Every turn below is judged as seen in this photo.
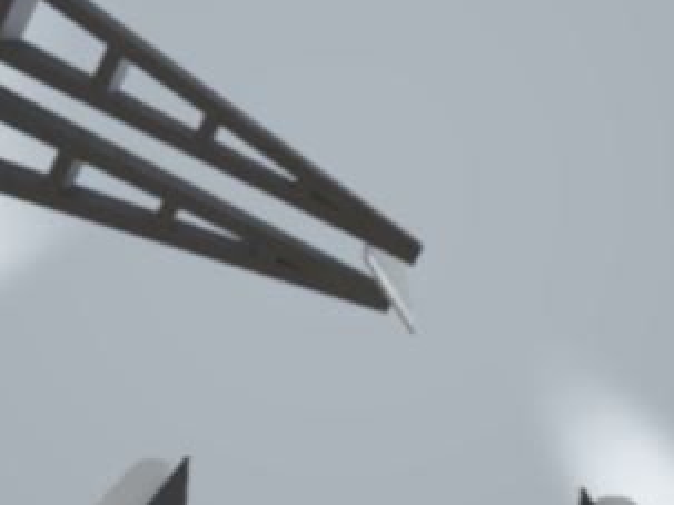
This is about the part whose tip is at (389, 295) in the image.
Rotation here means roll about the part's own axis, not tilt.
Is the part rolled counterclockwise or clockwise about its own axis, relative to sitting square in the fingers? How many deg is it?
Clockwise, 30°

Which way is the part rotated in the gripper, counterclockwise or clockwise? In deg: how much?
Clockwise, 30°
